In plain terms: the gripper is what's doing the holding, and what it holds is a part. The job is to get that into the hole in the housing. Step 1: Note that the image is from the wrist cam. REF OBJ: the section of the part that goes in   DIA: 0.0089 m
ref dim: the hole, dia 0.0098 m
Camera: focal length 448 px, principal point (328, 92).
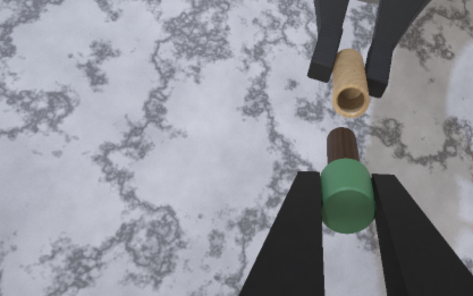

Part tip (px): (341, 140)
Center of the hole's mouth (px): (350, 101)
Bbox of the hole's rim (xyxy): [337, 88, 364, 113]
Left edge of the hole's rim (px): (337, 101)
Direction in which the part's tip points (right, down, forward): [-0.02, -0.38, 0.93]
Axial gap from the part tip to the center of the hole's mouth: 28.8 mm
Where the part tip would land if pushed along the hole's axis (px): (340, 100)
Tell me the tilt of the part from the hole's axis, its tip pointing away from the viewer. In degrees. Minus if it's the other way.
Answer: 1
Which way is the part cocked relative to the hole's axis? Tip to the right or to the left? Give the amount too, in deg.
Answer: Left, 2°
